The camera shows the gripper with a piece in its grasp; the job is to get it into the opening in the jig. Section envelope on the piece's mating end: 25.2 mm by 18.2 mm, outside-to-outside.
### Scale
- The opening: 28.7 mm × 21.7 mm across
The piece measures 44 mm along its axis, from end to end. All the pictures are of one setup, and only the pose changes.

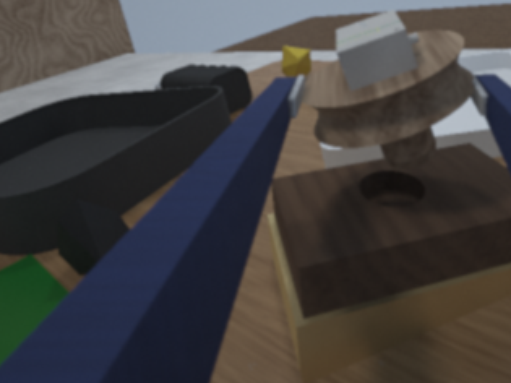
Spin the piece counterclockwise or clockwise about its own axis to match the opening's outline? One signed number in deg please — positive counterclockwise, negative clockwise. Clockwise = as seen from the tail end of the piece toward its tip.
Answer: 15

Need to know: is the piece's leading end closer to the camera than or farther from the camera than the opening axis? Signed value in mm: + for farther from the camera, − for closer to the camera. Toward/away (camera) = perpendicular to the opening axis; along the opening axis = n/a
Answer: -0.4

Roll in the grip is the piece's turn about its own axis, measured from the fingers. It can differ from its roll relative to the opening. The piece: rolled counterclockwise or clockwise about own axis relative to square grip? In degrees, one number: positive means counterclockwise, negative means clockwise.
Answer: 4

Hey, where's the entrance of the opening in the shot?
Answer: (391, 187)

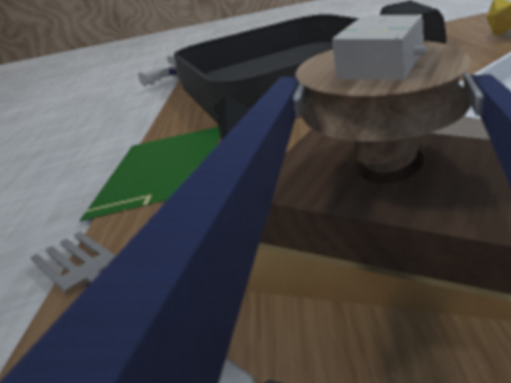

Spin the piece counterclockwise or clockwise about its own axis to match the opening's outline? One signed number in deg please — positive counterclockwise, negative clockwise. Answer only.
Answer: -3

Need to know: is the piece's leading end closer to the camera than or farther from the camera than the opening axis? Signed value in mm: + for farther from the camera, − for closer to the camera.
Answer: -0.8

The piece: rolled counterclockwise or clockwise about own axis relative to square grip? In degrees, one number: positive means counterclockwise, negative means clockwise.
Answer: -16

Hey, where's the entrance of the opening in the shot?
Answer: (390, 161)
